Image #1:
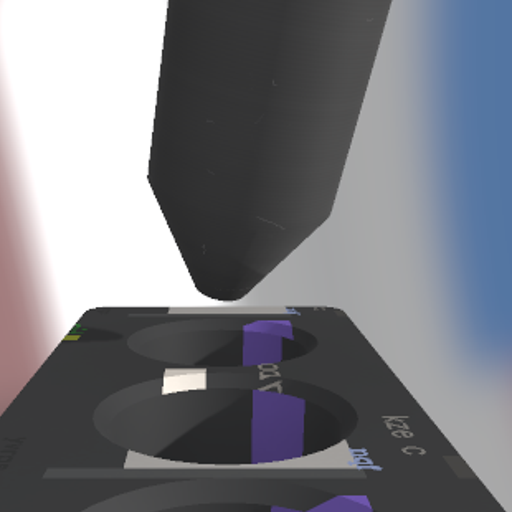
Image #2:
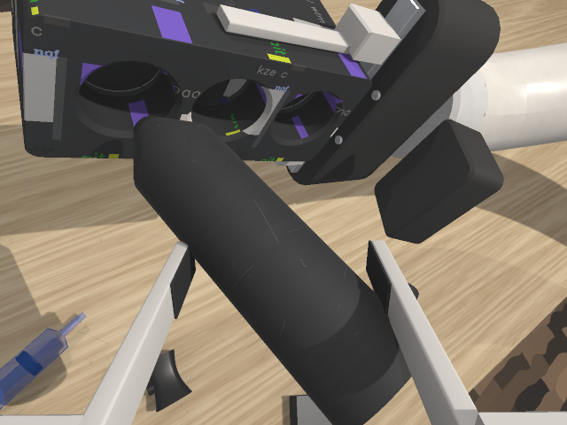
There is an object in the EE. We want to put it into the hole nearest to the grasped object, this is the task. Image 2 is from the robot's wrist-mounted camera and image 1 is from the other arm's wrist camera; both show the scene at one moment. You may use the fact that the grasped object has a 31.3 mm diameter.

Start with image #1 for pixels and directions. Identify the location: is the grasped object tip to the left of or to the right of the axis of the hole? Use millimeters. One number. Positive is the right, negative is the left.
0

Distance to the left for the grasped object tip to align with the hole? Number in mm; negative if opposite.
0

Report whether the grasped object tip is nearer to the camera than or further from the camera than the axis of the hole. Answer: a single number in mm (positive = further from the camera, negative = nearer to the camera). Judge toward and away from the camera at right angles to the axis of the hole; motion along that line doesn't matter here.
-3

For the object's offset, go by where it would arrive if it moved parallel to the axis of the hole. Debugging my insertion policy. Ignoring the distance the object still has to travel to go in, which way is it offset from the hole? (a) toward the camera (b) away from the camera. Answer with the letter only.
a

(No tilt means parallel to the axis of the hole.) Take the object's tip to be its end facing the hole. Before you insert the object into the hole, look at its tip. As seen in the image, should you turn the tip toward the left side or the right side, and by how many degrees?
The right side, 10 degrees

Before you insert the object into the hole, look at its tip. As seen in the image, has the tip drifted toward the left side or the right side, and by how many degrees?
The left side, 10 degrees

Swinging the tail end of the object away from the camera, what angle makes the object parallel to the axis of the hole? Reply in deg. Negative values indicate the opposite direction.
18

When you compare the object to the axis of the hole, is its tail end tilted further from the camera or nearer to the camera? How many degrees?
18° nearer
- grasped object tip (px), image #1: [220, 287]
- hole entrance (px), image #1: [222, 339]
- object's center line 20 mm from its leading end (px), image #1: [241, 182]
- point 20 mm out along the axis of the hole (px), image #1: [222, 233]
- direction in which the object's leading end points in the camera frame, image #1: [-0.17, 0.78, 0.60]
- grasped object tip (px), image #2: [146, 127]
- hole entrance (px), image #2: [130, 103]
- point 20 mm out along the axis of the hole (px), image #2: [142, 147]
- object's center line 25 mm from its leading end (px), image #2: [188, 173]
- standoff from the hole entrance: 11 mm
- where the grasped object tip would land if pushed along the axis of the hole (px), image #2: [139, 105]
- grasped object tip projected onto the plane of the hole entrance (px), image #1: [220, 343]
